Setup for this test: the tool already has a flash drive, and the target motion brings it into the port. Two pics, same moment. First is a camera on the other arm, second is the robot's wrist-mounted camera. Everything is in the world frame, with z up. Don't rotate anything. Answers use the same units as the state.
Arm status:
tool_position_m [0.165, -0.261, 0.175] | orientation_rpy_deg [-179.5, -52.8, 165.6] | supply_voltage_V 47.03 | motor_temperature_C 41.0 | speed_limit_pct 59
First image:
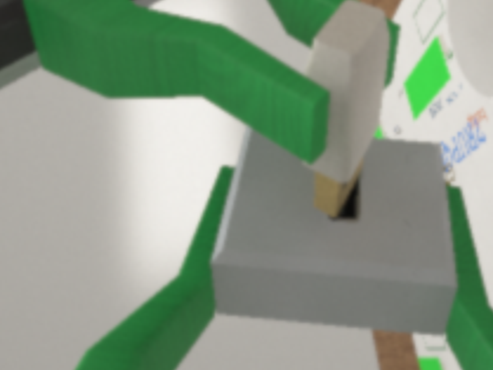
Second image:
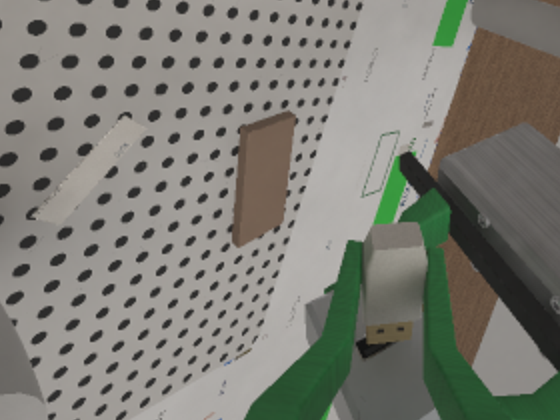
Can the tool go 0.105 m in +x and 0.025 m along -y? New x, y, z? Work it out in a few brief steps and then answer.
Now at [0.165, -0.261, 0.175]
Move by [0.105, -0.025, 0.000]
x: 0.165 + 0.105 = 0.270
y: -0.261 - 0.025 = -0.286
z: 0.175 + 0.000 = 0.175
Final answer: [0.270, -0.286, 0.175]
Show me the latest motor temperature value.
41.0 C
